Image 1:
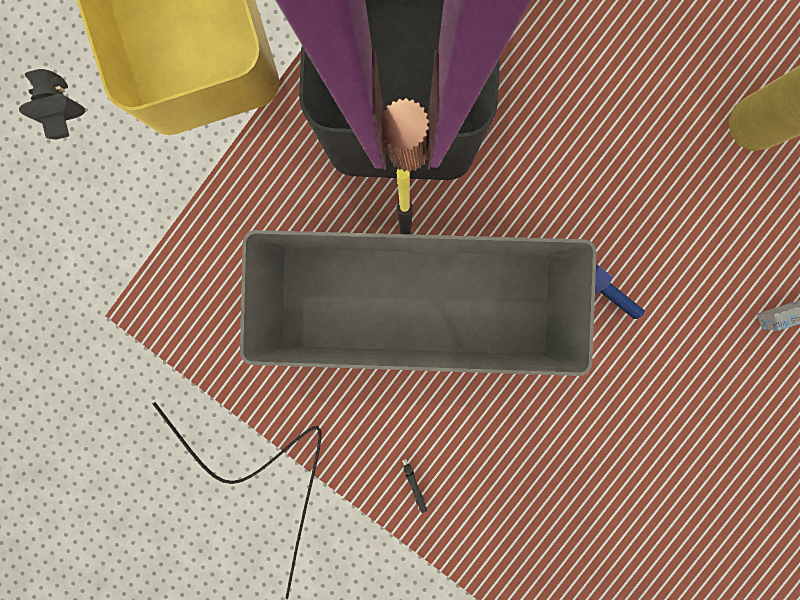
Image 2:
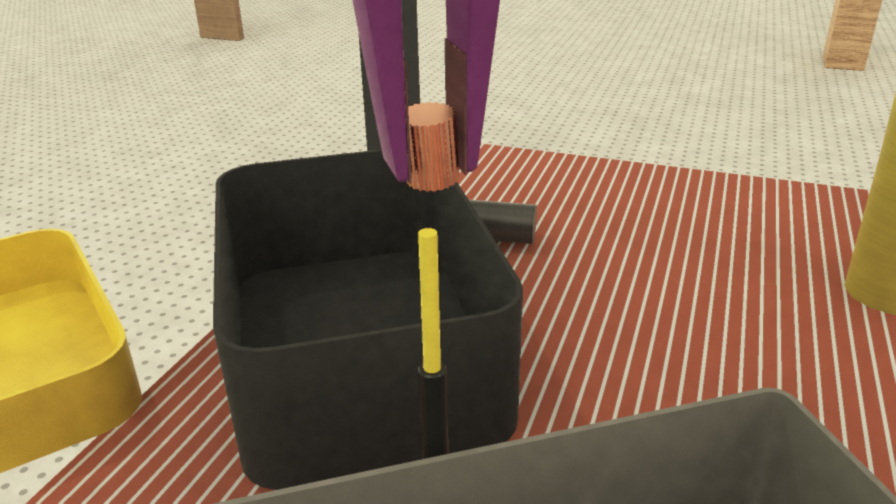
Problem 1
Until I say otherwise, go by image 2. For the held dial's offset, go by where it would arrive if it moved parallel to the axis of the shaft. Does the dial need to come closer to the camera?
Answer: Yes.

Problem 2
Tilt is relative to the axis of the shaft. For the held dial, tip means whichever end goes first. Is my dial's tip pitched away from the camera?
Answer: Yes.

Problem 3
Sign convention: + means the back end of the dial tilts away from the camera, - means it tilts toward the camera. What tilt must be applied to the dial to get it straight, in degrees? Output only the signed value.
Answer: +5

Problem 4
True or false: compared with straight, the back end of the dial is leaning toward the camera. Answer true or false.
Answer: true

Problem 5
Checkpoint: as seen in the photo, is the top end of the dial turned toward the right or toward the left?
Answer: left

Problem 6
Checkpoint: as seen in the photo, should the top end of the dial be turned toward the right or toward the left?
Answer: right

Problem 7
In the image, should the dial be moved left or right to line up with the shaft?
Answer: Left

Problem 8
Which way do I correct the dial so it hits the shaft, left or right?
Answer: left
